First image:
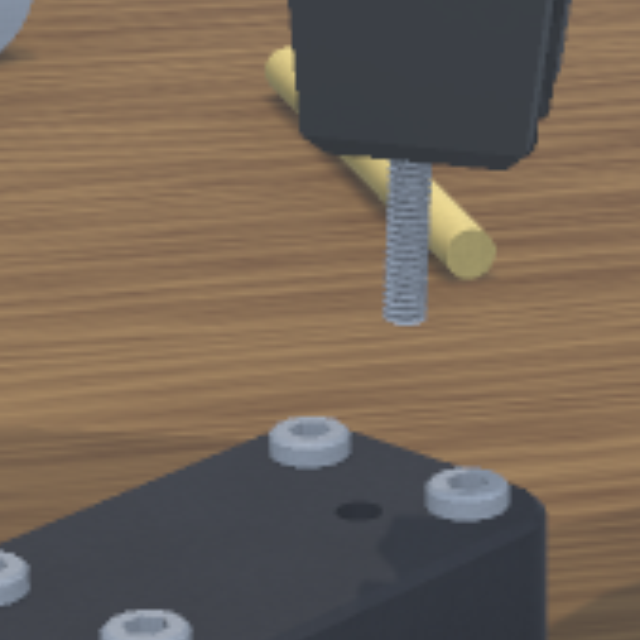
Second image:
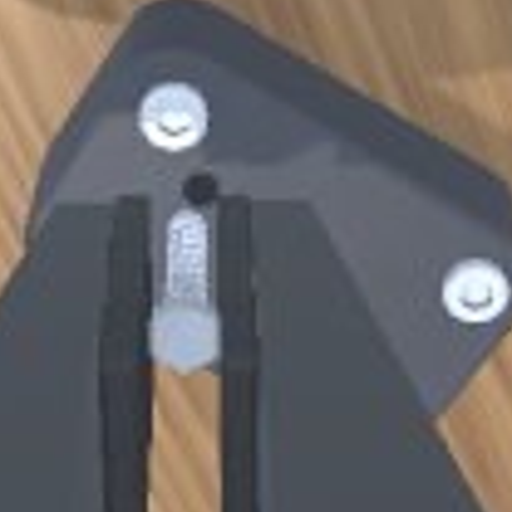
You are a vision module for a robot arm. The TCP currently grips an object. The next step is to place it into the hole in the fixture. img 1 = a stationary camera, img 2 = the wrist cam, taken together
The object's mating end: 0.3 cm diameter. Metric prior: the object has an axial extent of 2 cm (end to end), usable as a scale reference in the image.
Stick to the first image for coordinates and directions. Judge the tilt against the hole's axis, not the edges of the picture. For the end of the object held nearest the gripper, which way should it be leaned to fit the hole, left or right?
left
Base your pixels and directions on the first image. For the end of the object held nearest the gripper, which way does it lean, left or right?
right
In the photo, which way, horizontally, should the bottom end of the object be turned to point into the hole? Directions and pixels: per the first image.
Right
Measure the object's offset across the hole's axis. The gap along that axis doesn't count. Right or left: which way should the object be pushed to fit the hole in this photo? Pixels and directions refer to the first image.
It should be pushed to the left.
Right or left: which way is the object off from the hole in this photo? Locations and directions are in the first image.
It's off to the right.
